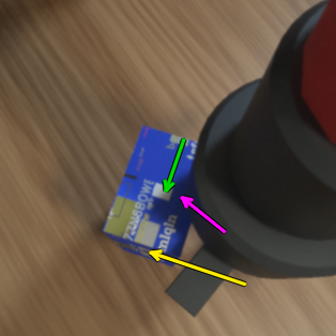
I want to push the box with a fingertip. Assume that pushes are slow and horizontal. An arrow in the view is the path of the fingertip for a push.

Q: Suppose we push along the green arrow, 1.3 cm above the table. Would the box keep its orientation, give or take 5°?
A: Yes.
